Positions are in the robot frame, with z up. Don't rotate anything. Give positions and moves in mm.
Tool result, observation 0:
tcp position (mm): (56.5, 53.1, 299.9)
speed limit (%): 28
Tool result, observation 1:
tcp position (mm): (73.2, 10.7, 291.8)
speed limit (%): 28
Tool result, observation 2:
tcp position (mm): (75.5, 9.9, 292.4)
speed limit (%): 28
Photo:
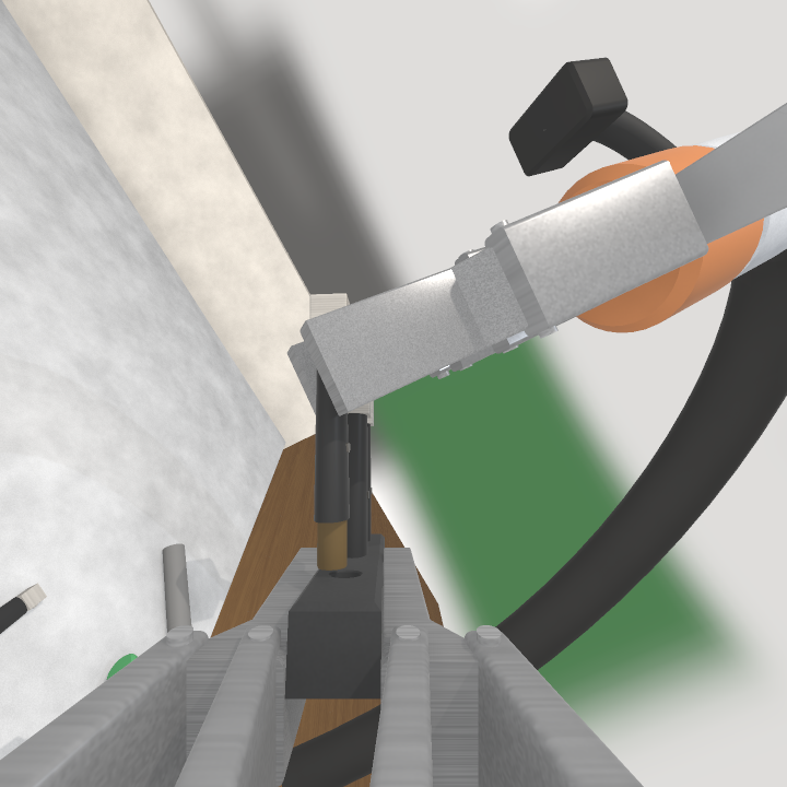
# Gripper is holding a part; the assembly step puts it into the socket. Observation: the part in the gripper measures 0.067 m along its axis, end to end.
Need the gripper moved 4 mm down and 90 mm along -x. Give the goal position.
(-14.5, 9.9, 288.4)

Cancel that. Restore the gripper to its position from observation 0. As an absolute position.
(56.5, 53.1, 299.9)

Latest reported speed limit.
28%
